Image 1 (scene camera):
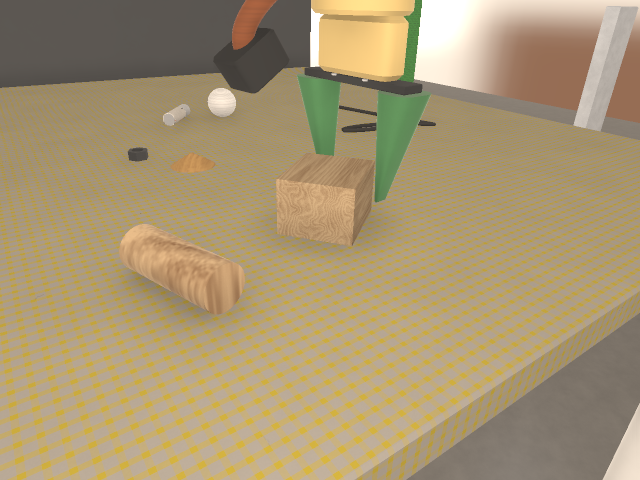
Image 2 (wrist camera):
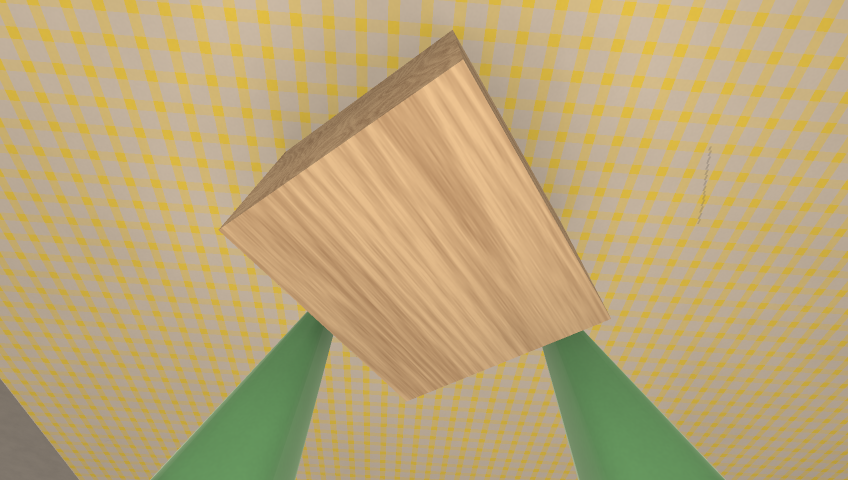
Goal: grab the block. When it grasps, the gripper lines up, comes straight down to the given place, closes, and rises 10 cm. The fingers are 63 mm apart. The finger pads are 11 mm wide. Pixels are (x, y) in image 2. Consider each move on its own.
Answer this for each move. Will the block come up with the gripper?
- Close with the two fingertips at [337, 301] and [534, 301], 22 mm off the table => No
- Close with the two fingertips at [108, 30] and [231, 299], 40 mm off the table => No
